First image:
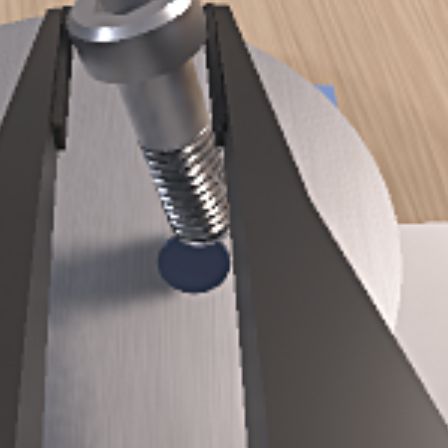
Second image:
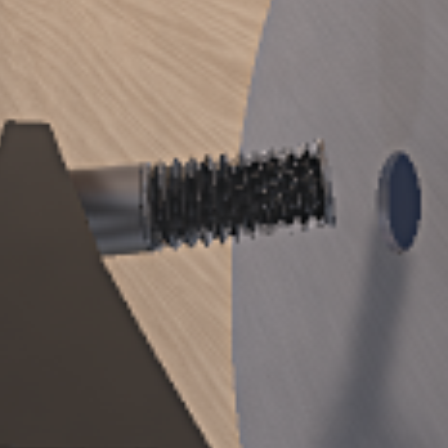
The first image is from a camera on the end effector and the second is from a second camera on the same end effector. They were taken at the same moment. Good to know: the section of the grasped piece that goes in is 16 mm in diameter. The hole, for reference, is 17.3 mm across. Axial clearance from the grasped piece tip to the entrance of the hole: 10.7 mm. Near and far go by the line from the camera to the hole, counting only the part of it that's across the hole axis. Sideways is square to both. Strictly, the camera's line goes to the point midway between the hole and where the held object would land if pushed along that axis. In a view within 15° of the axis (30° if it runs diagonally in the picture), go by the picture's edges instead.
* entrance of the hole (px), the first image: [194, 261]
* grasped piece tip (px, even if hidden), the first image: [206, 221]
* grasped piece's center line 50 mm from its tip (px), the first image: [142, 38]
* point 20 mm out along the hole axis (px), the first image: [197, 215]
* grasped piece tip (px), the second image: [330, 182]
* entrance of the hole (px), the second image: [397, 202]
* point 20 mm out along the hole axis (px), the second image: [278, 212]
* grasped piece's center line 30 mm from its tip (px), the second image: [142, 207]
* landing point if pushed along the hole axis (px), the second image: [392, 177]
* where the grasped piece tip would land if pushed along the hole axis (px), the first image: [204, 245]
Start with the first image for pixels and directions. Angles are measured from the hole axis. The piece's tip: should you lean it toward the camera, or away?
away
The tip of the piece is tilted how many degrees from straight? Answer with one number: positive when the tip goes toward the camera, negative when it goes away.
+11°
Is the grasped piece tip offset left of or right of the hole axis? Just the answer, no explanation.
right
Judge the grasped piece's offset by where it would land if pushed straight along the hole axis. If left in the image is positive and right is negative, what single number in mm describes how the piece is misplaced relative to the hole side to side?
-2.0 mm
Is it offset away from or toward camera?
Away
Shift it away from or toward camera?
Toward
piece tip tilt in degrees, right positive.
17
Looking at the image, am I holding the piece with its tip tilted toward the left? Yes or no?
No
